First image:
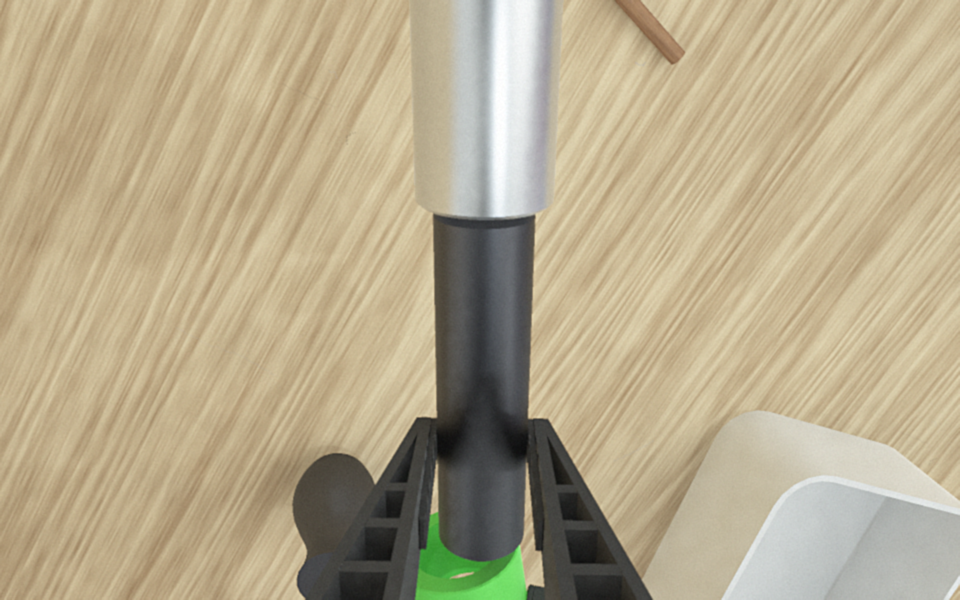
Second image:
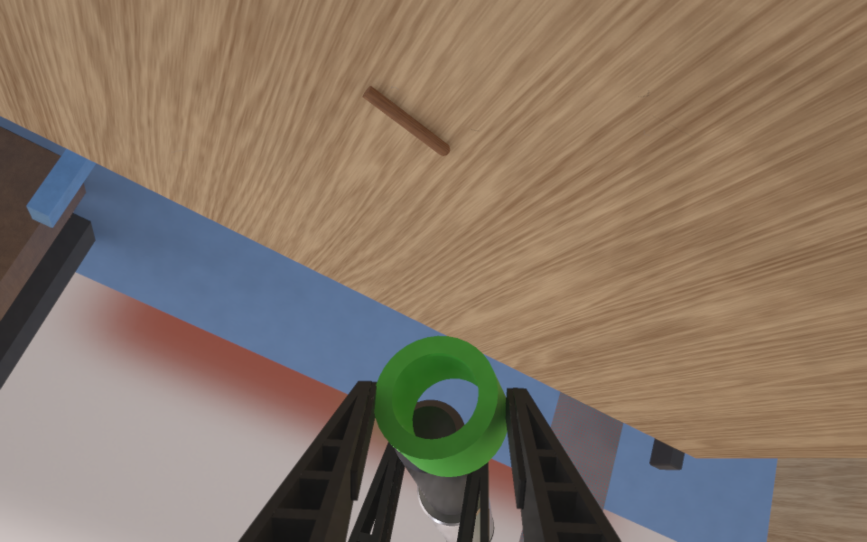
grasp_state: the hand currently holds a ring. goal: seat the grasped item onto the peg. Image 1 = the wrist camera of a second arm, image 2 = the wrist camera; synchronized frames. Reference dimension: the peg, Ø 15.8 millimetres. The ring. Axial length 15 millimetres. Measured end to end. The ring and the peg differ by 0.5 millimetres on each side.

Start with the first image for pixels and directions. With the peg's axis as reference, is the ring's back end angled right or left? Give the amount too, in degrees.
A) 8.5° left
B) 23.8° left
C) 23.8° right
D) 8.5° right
D

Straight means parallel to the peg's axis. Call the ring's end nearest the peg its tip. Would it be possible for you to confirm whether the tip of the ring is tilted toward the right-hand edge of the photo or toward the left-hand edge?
It is tilted toward the left-hand edge.

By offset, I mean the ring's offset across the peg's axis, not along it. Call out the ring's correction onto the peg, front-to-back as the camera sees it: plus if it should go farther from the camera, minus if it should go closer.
-3.1 mm

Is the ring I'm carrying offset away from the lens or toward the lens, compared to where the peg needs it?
It's offset away from the lens.

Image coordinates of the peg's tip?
(481, 539)

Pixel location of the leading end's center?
(456, 546)

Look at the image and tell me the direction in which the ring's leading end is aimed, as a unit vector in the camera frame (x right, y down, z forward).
[-0.14, -0.92, -0.37]

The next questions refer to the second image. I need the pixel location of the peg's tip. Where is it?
(428, 433)

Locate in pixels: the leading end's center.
(451, 417)

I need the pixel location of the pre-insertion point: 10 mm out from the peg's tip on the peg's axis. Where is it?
(422, 420)

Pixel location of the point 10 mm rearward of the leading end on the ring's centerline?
(440, 402)

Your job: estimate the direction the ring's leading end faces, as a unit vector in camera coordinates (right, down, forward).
[0.24, 0.48, 0.84]

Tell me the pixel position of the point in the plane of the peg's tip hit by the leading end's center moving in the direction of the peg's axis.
(453, 422)

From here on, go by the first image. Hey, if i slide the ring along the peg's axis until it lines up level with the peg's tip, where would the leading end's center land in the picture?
(456, 528)

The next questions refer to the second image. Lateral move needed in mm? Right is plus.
-5.6 mm

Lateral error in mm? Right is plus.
5.6 mm

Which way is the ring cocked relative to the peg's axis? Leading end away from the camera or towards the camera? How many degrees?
towards, 4.2°

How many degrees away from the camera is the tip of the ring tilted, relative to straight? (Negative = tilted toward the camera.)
-4.2°
